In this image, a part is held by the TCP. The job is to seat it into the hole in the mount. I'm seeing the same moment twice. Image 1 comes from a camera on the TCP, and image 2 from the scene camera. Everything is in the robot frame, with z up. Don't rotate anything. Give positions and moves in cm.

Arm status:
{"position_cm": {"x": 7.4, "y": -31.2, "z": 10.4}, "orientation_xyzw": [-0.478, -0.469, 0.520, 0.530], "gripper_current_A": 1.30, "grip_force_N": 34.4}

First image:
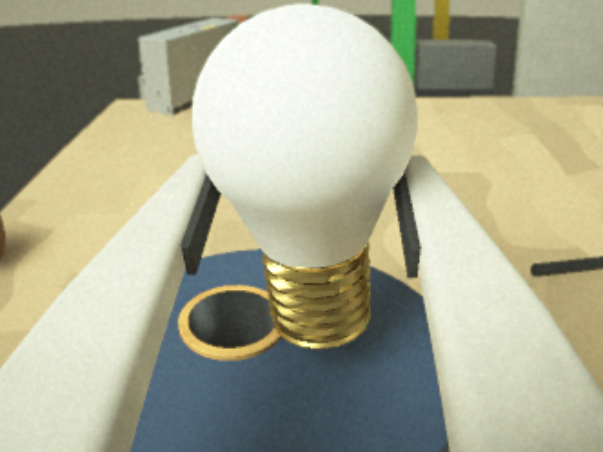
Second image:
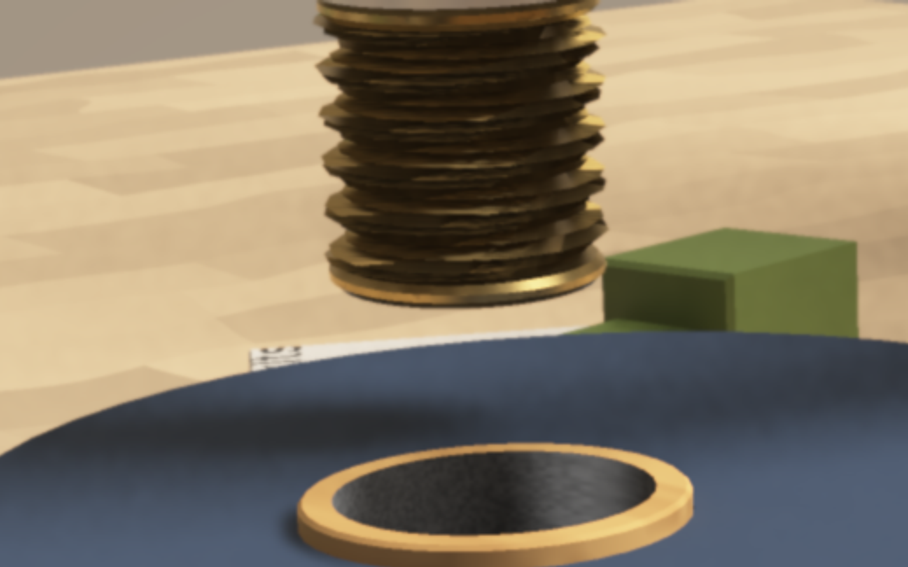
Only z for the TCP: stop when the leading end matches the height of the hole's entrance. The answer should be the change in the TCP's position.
{"x": 0.0, "y": 0.0, "z": -1.2}
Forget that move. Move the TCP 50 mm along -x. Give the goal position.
{"x": 2.4, "y": -31.2, "z": 10.4}
